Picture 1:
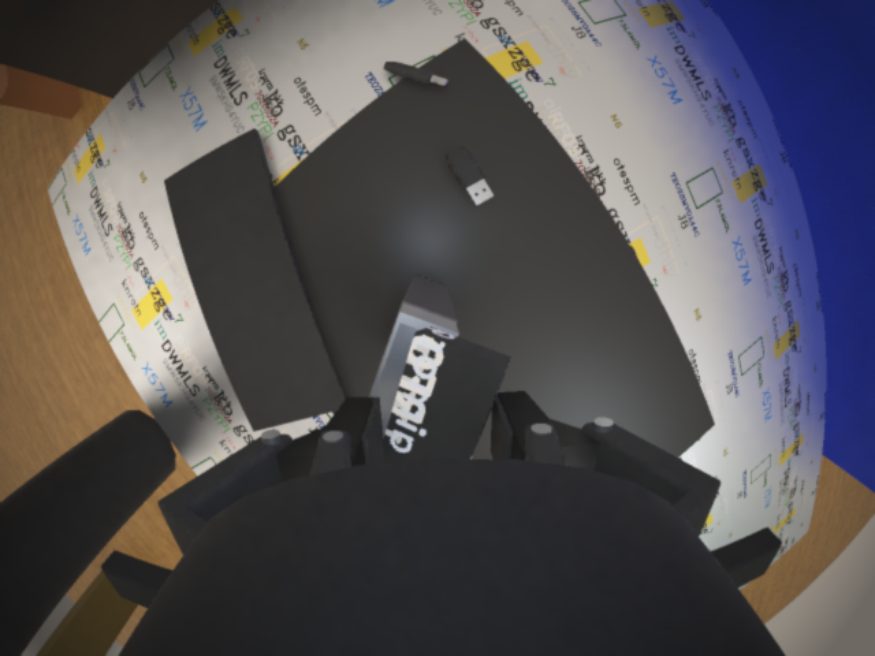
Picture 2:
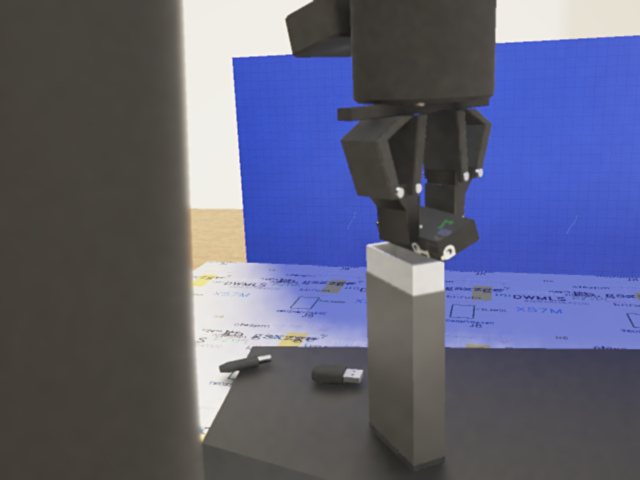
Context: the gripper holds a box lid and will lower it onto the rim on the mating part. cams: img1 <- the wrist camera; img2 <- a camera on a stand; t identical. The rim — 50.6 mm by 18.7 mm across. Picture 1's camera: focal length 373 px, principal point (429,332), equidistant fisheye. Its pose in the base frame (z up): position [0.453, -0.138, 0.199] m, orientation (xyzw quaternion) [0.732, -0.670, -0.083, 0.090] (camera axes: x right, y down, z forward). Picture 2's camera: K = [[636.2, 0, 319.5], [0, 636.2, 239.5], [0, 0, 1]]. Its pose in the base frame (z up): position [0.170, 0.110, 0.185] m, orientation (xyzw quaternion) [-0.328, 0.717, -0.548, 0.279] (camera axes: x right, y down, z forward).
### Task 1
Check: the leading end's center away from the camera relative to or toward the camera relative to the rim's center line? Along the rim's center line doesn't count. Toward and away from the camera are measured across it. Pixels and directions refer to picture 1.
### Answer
Away
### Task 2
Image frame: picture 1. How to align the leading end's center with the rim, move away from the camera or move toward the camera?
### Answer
Toward
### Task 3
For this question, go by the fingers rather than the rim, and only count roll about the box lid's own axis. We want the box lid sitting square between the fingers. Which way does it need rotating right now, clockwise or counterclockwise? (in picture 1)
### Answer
It needs rotating counterclockwise, by 20.0°.
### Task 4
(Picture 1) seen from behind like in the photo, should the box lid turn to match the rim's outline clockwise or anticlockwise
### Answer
clockwise
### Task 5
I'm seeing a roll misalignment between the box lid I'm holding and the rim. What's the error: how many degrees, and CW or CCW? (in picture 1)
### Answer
3.7° CCW
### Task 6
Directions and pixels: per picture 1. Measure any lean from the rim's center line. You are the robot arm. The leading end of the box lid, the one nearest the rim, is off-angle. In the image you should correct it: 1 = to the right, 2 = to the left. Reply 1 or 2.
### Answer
2
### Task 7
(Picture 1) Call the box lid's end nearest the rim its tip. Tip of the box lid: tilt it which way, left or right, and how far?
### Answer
18.8° to the left
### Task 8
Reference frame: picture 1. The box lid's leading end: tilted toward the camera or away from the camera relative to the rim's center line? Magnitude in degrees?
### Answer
Away, 4.6°
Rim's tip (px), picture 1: (401,396)
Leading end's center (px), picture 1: (440,426)
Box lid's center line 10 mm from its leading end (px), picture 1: (429,439)
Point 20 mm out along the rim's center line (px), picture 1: (396,426)
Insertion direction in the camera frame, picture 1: [0.00, -0.24, 0.97]
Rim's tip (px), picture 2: (403,252)
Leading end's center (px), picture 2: (427,240)
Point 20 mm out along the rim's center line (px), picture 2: (402,216)
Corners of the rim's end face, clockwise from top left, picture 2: (366,244), (394,240), (444,260), (412,266)
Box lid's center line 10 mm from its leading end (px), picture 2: (423,224)
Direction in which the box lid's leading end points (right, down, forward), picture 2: [0.33, 0.87, 0.38]
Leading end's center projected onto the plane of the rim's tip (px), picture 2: (427,250)
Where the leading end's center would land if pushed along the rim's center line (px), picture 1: (439,418)
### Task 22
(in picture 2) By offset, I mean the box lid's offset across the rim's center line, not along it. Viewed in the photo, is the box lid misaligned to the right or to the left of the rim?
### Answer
Right
